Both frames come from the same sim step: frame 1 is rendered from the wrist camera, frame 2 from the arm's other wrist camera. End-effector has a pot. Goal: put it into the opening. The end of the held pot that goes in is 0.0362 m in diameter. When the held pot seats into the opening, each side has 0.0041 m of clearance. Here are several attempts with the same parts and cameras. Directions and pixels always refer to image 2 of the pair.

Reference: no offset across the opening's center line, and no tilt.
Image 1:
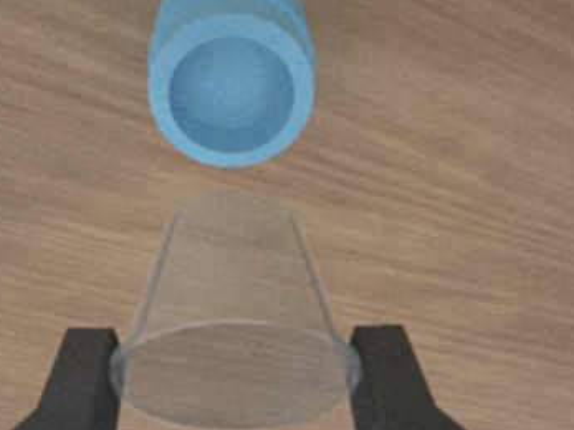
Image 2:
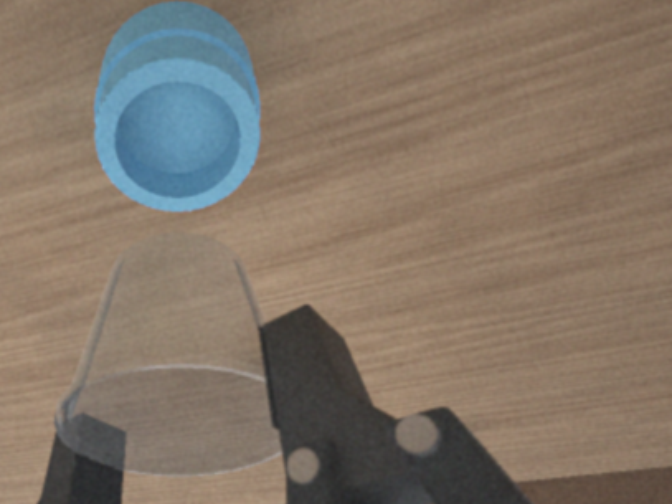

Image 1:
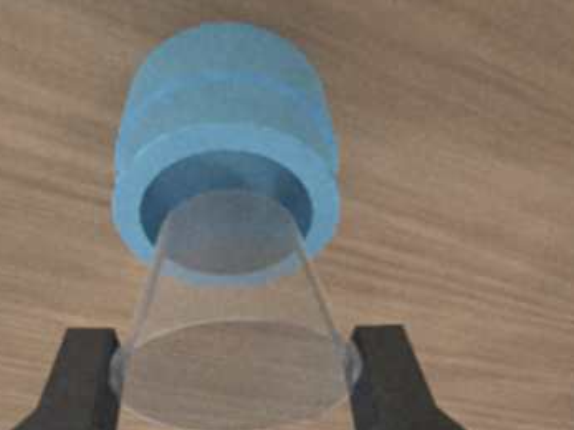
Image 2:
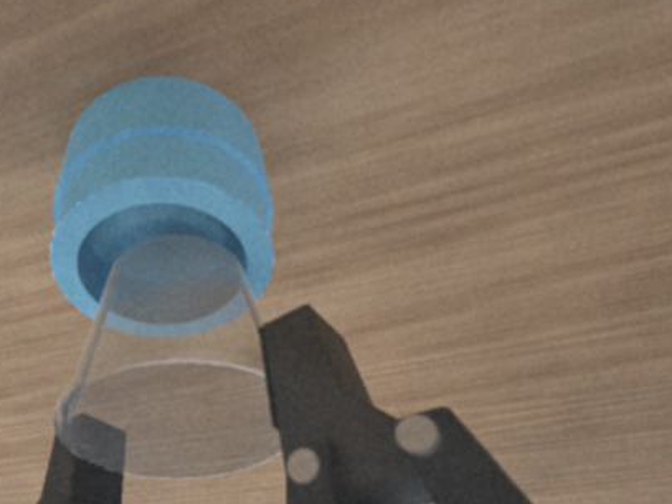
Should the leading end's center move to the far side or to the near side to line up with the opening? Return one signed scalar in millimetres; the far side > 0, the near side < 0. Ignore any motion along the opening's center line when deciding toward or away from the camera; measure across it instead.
-3.4
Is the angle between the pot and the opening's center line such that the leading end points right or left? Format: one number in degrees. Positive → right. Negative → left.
-1
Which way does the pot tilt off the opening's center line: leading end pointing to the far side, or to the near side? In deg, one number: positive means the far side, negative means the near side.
+2
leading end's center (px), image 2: (176, 288)
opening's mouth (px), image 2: (162, 272)
